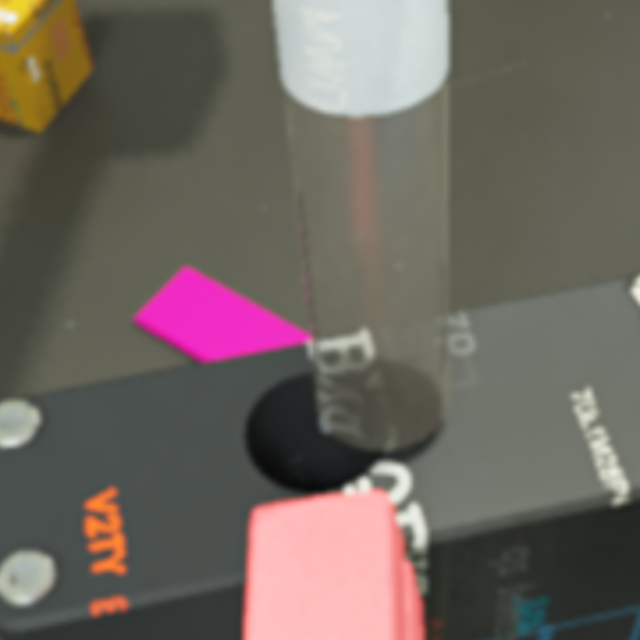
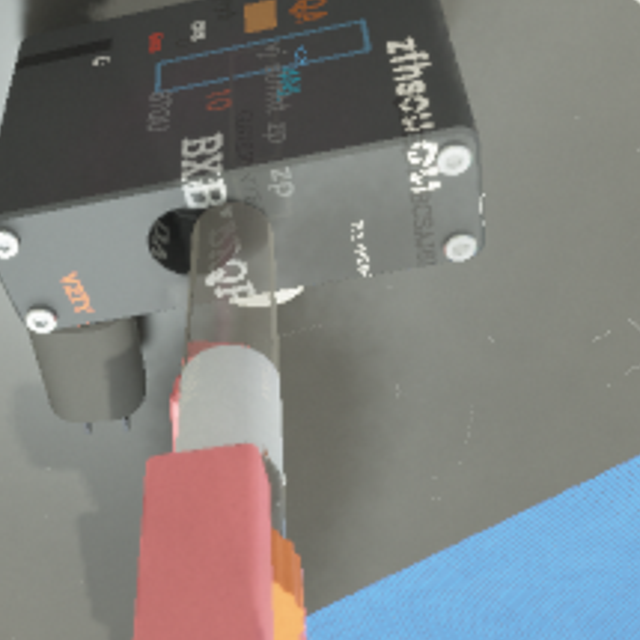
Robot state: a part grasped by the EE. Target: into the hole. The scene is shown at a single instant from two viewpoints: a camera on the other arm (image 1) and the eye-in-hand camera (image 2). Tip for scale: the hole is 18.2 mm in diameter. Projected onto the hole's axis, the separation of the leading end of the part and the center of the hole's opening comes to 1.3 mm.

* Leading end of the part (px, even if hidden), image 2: (233, 236)
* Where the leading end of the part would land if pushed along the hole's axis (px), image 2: (233, 231)
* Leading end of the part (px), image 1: (384, 406)
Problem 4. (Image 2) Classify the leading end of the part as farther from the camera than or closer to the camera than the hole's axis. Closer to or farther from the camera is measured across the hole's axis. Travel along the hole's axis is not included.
Closer
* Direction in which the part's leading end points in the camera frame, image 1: [0.05, 0.69, 0.72]
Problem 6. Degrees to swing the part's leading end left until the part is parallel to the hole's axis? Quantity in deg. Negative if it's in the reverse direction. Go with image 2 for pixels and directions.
1
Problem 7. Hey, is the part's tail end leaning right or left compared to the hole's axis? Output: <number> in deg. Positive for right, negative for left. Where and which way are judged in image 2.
-1
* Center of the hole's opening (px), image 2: (191, 242)
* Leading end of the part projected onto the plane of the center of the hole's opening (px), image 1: (384, 412)
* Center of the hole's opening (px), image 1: (316, 431)
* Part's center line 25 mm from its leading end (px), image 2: (231, 304)
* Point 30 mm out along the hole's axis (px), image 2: (189, 346)
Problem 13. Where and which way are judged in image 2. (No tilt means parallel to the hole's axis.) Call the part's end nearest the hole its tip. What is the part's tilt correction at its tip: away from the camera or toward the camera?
The tip needs 9° toward the camera.
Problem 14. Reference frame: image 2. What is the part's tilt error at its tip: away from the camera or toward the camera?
The tip is off by 9° away from the camera.
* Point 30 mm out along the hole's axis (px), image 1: (299, 279)
